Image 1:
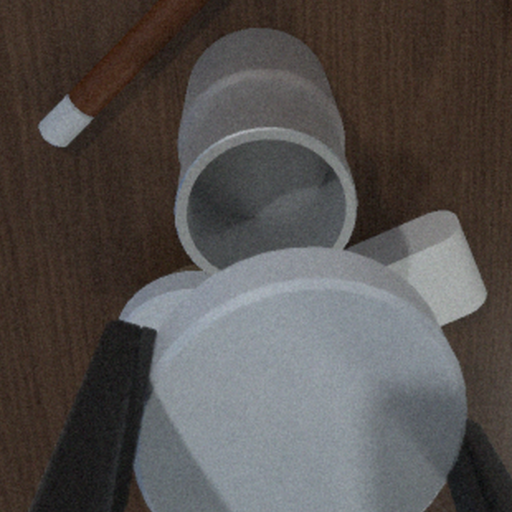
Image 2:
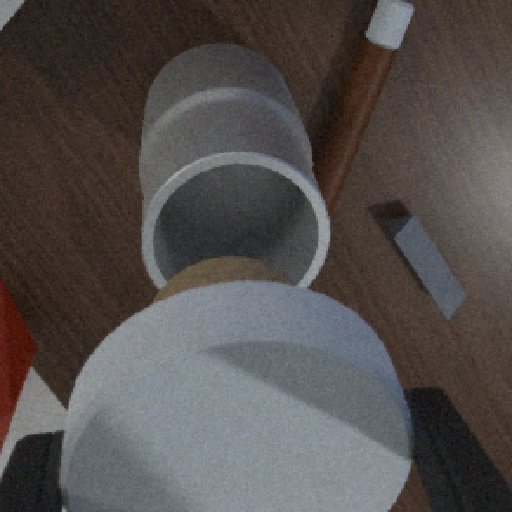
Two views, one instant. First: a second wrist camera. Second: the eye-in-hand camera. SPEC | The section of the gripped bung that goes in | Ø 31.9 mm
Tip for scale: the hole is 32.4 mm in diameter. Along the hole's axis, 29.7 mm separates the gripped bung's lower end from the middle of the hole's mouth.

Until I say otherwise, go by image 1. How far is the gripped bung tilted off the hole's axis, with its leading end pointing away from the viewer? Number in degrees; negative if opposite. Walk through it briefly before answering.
If it were straight, the gripped bung would be seen about 36° from end-on
It's seen about 32° from end-on
Its rear end leans 36 - 32 = 4° toward the viewer, so its leading end points away from the viewer
So: +4

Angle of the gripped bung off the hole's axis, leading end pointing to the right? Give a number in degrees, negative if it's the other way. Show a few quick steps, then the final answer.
Leading end at [287, 318]
20 mm back along its center line: [299, 395]
If it were straight, that would be at [295, 405]
The difference has a component of 4.8 px to the right
At about 7.06 px/mm, that's 4.8 / 7.06 = 0.7 mm
Its rear end leans asin(0.7 / 20) = 2° that way, so its leading end points to the left
So: -2

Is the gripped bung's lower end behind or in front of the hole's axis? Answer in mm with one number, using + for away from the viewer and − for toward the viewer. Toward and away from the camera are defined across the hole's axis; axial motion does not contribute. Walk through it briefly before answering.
Image 1: leading end at [287, 318], hole at [267, 212]
Image 2: leading end at [226, 321], hole at [236, 240]
Let g be the gap along the axis, d the offset away from image 1's camera, and s the offset to the right in image 1
s ≈ 1.9 mm
In image 1 it looks 17.7 mm out along the axis: 0.48 g + 0.88 d - 0.01 s = 17.7
In image 2 it looks 12.2 mm out along the axis: 0.5 g - 0.8 d + 0.34 s = 12.2
Solving: g = 29.5 mm, d = 4.0 mm
So: +4.0
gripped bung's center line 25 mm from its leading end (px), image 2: [240, 452]
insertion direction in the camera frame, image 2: [-0.13, -0.31, 0.94]
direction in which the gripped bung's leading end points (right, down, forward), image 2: [-0.14, -0.39, 0.91]
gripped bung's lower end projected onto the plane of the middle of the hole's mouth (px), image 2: [218, 229]
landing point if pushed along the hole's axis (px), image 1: [278, 229]
